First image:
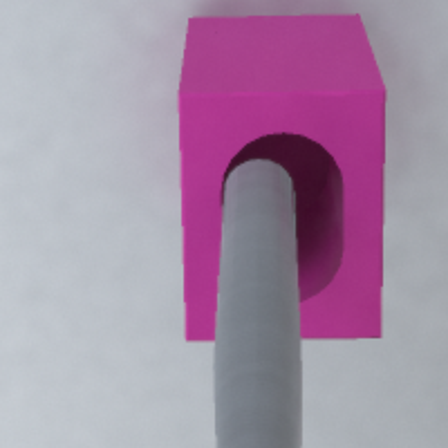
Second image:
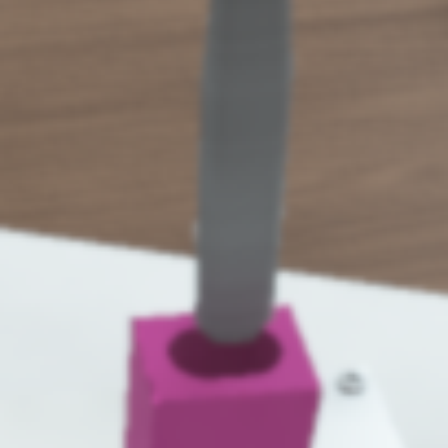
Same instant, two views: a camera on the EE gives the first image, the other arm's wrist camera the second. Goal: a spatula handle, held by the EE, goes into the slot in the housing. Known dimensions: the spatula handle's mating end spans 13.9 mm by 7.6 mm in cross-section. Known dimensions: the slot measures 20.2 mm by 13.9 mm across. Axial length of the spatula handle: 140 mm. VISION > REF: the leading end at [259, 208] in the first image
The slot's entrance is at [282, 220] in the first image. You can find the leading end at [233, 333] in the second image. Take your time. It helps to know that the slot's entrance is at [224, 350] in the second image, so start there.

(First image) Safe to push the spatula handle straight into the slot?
Not yet. Swing the spatula handle's rear end 3.0° nearer to the camera, pivoting on its leading end. Move the spatula handle 2 mm to the right. Then guide it straight in.
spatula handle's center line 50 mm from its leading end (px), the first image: [258, 399]
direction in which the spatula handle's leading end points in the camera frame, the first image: [0.03, -0.45, 0.89]
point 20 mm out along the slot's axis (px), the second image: [236, 258]
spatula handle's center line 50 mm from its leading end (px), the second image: [246, 77]
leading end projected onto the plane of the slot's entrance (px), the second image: [232, 340]
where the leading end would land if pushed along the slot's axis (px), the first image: [259, 204]
